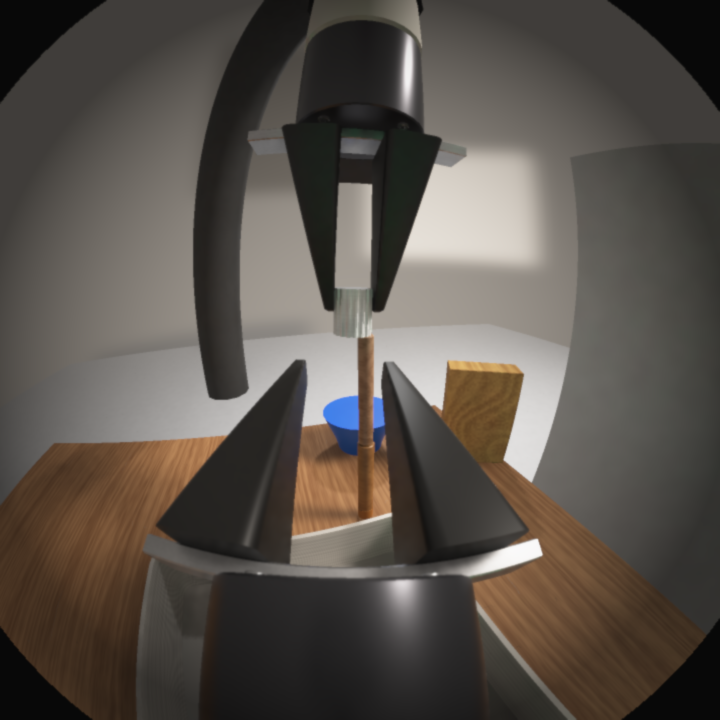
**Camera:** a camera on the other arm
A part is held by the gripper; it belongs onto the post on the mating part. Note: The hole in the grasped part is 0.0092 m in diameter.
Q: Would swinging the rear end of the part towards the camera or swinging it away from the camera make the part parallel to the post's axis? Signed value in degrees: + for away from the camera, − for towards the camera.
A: +1

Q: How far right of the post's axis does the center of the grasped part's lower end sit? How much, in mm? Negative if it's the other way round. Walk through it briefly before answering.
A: Leading end at [352, 333], post at [365, 333]
Gap along the axis ≈ 2.4 mm
Pushed straight on, it lands at [352, 338]
Its miss has a component of 13.5 px left
Scale that way ≈ 1.96 px/mm
Offset = 13.5 / 1.96 = 6.9 mm
Answer: -6.9

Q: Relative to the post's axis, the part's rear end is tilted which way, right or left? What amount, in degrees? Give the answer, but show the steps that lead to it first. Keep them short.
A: Leading end at [352, 333]
20 mm back along its center line: [353, 292]
If it were straight, that would be at [351, 292]
The difference has a component of 2.0 px right
At about 2.1 px/mm, that's 2.0 / 2.1 = 1.0 mm
Its rear end leans asin(1.0 / 20) = 3° that way, so its leading end points left
Answer: 3° right
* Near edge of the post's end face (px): [365, 335]
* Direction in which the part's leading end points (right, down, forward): [-0.03, 0.94, 0.33]
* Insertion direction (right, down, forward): [0.01, 0.95, 0.31]
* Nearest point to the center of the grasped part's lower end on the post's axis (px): [365, 329]
